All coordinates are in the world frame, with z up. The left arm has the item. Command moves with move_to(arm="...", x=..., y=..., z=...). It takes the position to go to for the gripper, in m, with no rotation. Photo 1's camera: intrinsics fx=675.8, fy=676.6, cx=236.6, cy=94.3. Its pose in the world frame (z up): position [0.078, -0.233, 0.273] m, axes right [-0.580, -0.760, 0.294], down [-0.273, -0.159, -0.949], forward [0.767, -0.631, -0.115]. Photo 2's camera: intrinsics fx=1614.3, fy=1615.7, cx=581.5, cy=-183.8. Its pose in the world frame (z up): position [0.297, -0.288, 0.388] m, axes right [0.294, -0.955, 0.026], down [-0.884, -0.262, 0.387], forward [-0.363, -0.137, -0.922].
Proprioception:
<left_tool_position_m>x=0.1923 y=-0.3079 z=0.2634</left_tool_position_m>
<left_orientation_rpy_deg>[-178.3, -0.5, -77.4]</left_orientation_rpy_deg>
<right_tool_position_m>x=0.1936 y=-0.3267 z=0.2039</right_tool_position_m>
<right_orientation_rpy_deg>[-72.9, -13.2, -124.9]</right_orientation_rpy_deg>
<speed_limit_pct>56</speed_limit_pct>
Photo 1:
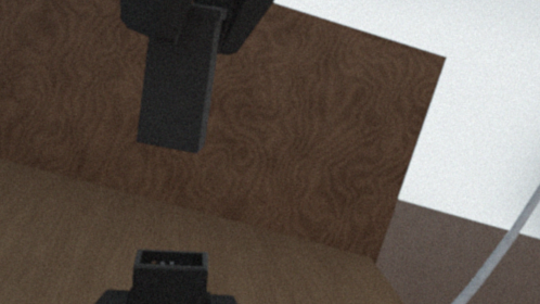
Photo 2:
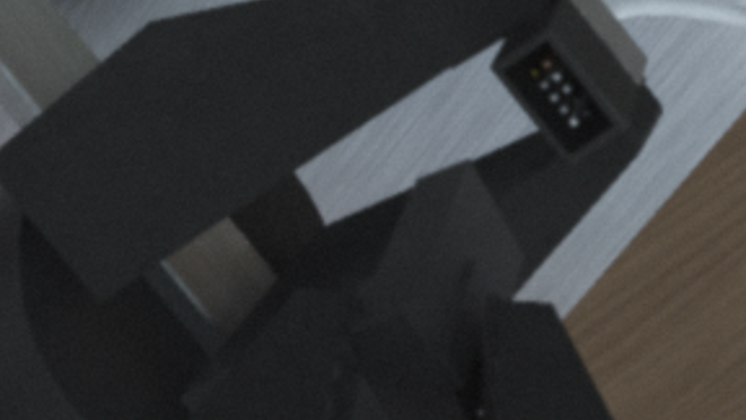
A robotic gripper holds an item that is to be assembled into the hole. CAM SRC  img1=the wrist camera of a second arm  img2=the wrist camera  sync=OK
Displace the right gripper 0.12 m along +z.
move_to(arm="right", x=0.1936, y=-0.3267, z=0.3239)
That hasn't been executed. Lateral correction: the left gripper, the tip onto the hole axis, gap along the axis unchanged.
move_to(arm="left", x=0.1961, y=-0.3120, z=0.2639)
